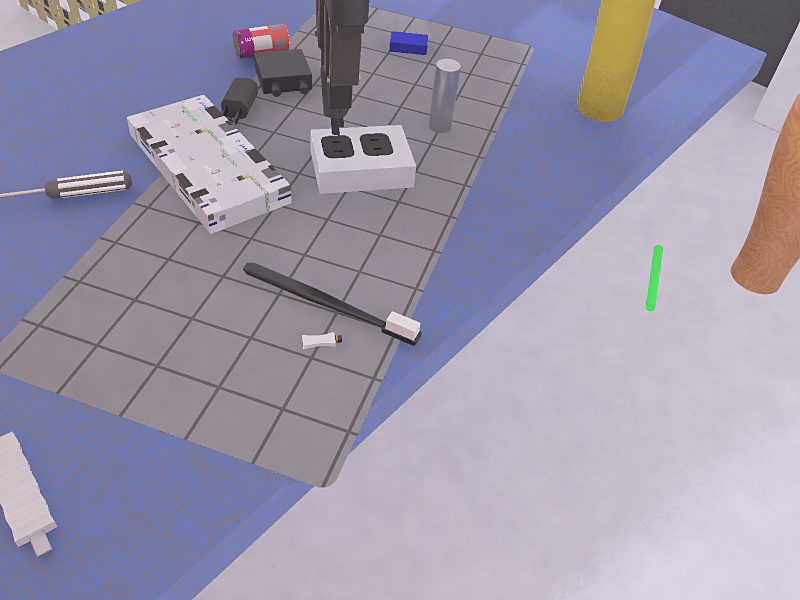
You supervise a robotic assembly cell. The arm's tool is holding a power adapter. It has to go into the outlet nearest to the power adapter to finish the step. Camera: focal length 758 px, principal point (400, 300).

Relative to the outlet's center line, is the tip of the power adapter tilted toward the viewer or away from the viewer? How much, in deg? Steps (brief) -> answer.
If it were straight, the power adapter would be seen about 56° from end-on
It's seen about 60° from end-on
Its rear end leans 60 - 56 = 4° away from the viewer, so its tip points toward the viewer
Final answer: toward, 4 degrees

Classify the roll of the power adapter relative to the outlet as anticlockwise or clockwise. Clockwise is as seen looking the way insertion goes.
clockwise

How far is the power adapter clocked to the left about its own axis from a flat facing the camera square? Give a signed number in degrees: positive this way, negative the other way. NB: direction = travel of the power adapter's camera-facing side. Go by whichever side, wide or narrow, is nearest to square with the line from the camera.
17

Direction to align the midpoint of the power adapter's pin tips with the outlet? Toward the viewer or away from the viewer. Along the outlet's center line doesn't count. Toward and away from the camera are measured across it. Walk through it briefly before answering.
Tip at (338, 130), outlet at (337, 146)
Gap along the axis ≈ 12.1 mm
Pushed straight in, it lands at (337, 143)
Its miss has a component of 3.3 px away from the viewer
Scale that way ≈ 0.72 px/mm
Offset = 3.3 / 0.72 = 4.6 mm
Final answer: toward

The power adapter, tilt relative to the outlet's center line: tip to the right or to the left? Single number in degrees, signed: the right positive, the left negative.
4

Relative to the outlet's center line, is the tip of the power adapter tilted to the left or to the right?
right

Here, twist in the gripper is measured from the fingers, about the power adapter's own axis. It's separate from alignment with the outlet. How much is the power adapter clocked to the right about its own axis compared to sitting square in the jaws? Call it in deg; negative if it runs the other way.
-24
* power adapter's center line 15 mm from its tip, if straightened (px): (338, 114)
